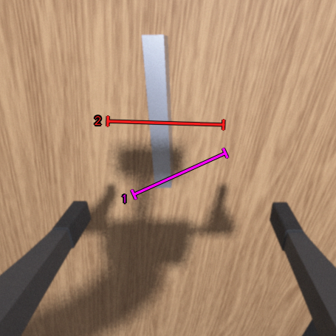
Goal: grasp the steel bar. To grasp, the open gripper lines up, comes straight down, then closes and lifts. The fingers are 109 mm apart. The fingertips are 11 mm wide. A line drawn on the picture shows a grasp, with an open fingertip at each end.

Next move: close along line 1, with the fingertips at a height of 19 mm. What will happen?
It swings in the fingers, since they grip too far from its center of mass.
